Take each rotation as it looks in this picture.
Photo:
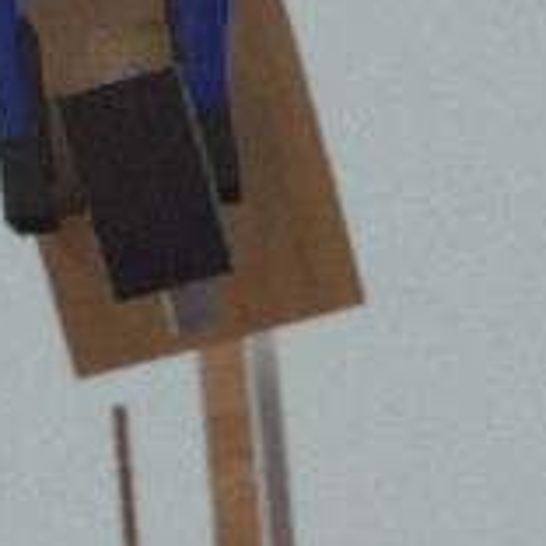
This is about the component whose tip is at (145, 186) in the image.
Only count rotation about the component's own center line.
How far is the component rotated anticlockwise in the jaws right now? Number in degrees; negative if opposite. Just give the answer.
+6
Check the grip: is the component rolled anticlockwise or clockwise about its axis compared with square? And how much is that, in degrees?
anticlockwise, 6°
